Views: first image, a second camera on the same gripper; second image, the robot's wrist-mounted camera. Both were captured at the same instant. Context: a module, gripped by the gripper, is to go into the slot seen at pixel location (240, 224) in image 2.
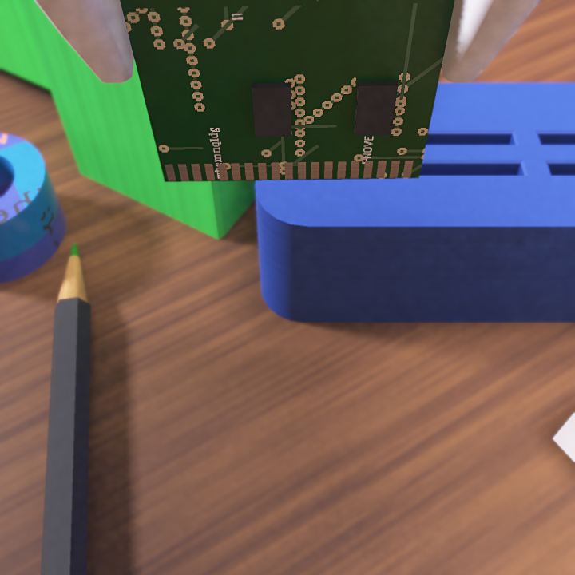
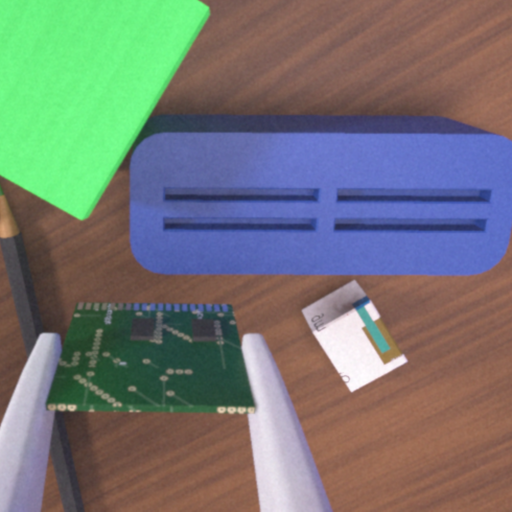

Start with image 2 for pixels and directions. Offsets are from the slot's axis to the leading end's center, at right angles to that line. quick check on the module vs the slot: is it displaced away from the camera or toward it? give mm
away from the camera, 12 mm
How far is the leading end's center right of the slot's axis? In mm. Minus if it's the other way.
-26
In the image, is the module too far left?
Yes
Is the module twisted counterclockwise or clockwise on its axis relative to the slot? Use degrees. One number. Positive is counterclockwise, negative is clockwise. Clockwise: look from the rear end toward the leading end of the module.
0.0
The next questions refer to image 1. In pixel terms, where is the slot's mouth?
(414, 167)
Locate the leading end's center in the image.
(291, 177)
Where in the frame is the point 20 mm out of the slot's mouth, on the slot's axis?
(433, 78)
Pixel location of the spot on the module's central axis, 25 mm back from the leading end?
(288, 34)
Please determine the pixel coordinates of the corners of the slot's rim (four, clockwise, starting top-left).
(305, 161), (521, 161), (525, 173), (305, 173)
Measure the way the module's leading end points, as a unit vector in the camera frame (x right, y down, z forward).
[0.02, 0.57, 0.82]
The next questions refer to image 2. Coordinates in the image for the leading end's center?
(154, 305)
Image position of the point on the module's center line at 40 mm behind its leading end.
(150, 402)
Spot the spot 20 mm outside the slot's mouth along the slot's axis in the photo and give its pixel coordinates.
(252, 251)
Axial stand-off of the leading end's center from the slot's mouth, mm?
14 mm
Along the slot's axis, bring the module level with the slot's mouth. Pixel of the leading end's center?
(154, 282)
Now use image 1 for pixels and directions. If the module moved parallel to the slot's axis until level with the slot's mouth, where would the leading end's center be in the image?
(291, 237)
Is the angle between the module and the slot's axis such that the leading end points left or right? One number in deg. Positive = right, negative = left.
1.1
